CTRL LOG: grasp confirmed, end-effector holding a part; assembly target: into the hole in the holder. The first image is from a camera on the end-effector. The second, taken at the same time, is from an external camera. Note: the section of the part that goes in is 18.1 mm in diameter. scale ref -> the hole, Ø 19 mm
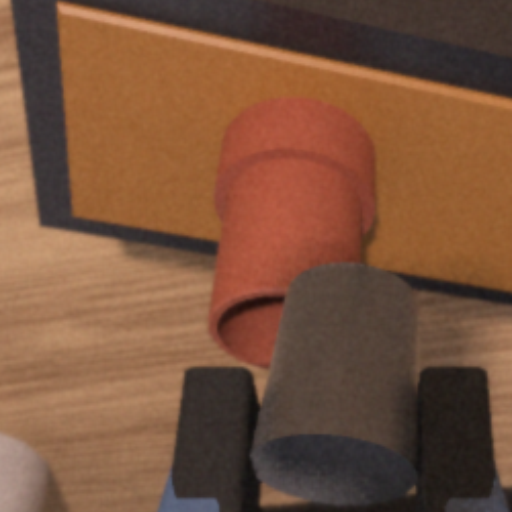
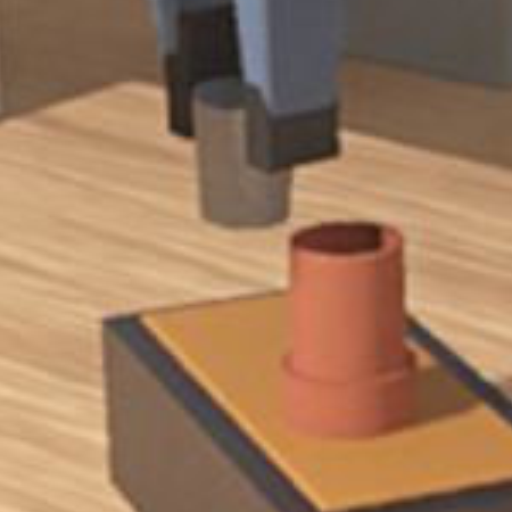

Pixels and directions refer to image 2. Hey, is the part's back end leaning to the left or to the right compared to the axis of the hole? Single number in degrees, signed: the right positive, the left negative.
2
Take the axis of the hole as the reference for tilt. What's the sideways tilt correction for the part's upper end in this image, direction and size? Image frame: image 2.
Left, 2°
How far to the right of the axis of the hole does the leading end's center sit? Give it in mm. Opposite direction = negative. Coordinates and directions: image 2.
-18.5
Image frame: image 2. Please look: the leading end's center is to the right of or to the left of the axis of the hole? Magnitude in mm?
Left, 18.5 mm
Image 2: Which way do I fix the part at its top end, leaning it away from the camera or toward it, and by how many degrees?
Away from the camera, 2°
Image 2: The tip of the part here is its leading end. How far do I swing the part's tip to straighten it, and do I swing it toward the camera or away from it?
2°, toward the camera
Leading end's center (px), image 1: (352, 304)
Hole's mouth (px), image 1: (282, 334)
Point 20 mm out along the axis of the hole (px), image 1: (270, 459)
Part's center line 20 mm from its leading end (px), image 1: (336, 445)
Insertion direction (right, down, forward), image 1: [0.03, -0.85, 0.52]
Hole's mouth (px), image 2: (346, 238)
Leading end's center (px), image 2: (244, 213)
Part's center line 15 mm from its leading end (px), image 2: (245, 137)
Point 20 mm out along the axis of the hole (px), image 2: (343, 135)
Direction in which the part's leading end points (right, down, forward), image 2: [-0.05, 0.92, 0.40]
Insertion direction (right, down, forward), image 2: [-0.01, 0.93, 0.36]
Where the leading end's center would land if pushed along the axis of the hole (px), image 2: (245, 240)
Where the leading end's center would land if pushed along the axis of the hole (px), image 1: (353, 271)
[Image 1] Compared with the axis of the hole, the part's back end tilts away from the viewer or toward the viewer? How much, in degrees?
Away, 1°
